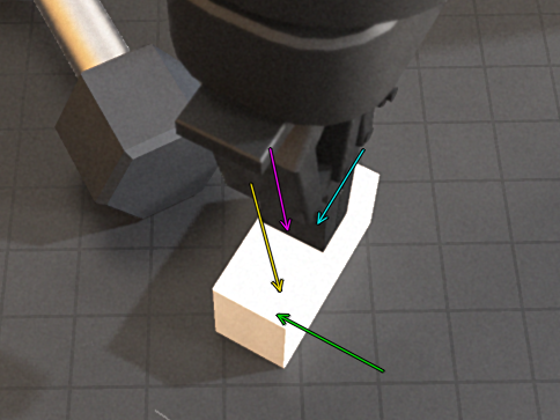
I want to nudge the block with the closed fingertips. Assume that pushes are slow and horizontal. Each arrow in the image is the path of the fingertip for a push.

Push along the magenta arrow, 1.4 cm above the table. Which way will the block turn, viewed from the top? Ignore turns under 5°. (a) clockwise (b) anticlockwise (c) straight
a
